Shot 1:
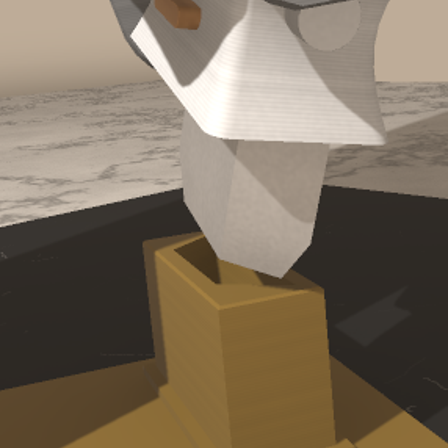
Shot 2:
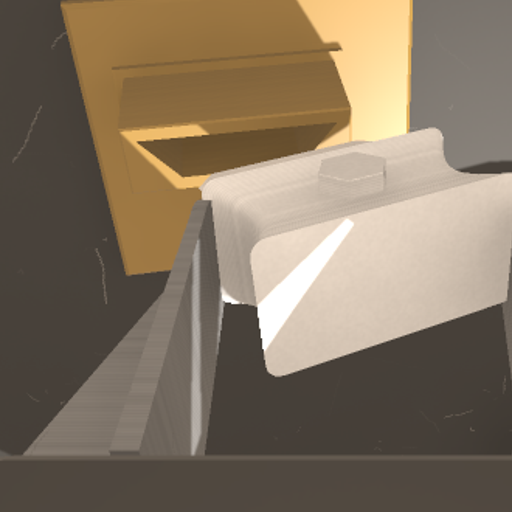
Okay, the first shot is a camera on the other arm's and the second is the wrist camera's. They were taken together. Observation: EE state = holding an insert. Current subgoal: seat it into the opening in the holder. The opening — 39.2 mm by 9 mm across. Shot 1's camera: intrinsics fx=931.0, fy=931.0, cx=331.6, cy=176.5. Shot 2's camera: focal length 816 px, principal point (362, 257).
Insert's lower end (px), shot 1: (223, 228)
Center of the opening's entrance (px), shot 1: (221, 260)
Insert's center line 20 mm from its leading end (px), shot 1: (245, 94)
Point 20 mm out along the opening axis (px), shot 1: (209, 130)
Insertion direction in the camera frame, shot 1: [0.07, 0.98, 0.17]
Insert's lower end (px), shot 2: (288, 172)
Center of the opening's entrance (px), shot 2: (240, 151)
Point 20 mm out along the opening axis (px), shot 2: (247, 208)
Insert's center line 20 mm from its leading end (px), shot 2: (329, 210)
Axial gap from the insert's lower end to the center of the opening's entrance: 7 mm
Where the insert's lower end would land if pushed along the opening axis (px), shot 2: (284, 154)
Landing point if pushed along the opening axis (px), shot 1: (228, 275)
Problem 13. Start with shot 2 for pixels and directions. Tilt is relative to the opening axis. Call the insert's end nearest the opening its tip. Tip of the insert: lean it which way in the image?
Right
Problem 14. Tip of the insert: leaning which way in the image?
Left
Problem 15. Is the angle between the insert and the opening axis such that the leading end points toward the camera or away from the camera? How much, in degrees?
9 deg away
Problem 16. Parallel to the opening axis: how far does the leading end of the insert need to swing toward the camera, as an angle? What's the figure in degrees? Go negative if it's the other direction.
9
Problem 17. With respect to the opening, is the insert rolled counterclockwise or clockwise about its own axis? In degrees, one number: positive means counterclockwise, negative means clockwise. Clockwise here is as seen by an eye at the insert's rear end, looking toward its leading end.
0
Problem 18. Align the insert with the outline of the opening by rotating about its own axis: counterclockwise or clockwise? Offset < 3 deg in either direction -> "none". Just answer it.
none
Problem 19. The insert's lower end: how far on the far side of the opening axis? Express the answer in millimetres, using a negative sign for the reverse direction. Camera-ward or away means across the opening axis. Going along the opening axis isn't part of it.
2
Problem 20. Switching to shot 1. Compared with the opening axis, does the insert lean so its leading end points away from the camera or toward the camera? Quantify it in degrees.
13 deg away
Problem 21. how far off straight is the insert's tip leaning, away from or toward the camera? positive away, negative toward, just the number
+13°
